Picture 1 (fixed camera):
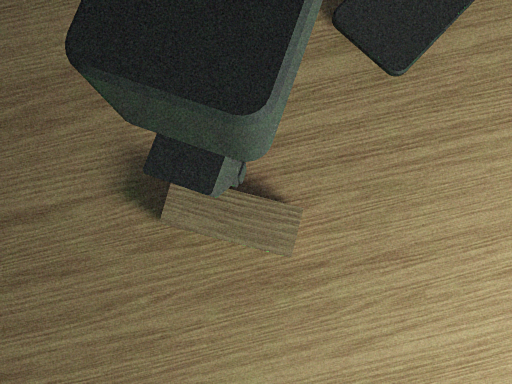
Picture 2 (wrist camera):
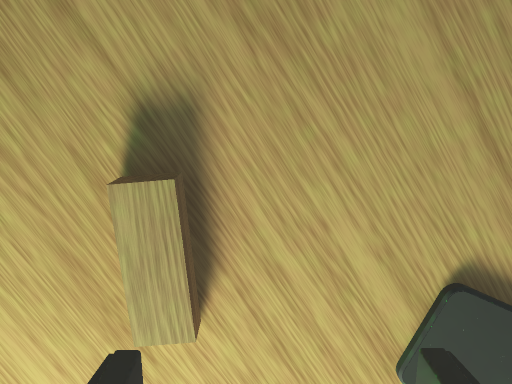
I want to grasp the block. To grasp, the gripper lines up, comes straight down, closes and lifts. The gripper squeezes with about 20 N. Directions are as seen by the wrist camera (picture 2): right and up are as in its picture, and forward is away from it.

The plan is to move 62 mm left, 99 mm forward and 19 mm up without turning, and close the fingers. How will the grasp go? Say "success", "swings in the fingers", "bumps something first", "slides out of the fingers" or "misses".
success

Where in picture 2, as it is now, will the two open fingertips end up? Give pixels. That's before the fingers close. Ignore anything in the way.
[81, 257] and [232, 256]
